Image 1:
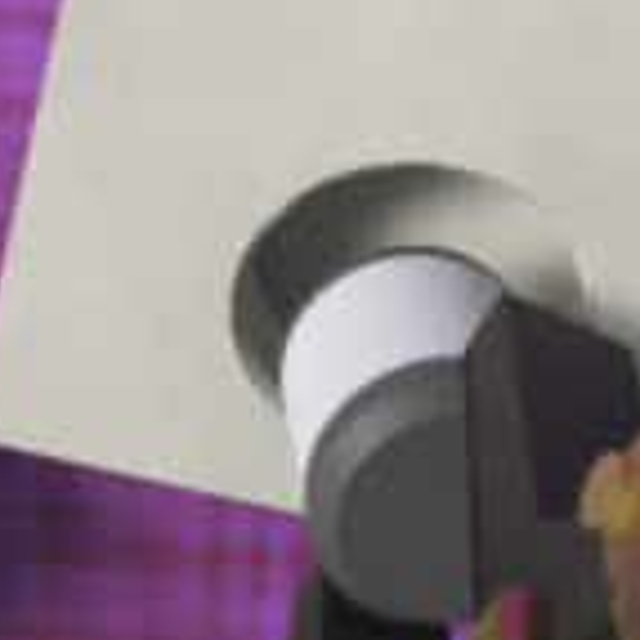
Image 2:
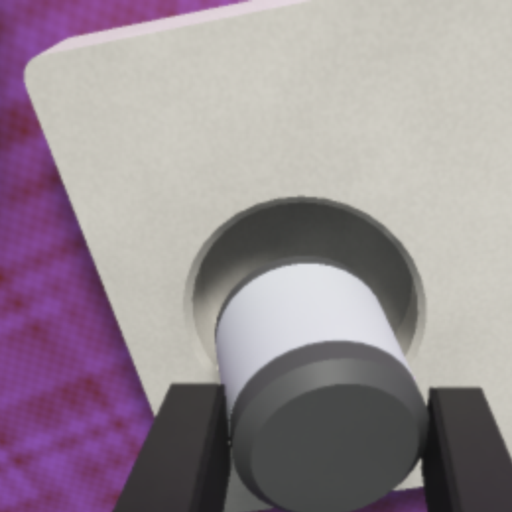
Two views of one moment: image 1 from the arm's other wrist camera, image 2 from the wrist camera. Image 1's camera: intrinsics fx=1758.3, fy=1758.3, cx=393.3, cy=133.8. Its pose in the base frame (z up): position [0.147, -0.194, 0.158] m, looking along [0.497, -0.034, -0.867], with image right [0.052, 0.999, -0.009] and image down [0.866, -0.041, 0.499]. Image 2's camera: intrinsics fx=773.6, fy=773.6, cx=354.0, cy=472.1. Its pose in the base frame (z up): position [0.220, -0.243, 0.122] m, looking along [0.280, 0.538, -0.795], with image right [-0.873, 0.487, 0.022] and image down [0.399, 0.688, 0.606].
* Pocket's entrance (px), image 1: x=413, y=319
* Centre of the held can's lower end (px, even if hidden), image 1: x=402, y=348
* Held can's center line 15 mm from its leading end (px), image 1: x=428, y=429
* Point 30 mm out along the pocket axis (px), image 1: x=413, y=525
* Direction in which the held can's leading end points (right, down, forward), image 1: [-0.15, -0.37, 0.92]
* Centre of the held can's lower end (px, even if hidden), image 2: x=297, y=327
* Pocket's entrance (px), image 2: x=305, y=318
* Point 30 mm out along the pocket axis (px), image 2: x=298, y=429
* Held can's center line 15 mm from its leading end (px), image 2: x=315, y=385
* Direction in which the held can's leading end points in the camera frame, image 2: [-0.21, -0.66, 0.72]
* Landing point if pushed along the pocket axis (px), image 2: x=298, y=314
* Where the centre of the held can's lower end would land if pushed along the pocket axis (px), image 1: x=402, y=324
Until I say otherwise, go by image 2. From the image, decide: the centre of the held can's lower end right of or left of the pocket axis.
Left
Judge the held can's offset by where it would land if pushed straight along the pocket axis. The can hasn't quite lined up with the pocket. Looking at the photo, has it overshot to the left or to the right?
It has overshot to the left.
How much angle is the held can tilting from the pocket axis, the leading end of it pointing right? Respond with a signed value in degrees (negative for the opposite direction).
-11.4
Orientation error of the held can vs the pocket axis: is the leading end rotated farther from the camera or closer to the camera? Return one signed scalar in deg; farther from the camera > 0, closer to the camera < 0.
-3.8
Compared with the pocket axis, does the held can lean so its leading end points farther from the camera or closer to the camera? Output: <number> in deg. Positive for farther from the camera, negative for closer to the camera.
-3.8
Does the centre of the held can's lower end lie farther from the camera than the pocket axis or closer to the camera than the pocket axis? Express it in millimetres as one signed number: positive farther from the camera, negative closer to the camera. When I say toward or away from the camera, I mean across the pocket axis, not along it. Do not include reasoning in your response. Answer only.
-1
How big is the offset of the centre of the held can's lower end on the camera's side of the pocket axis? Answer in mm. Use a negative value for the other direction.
1
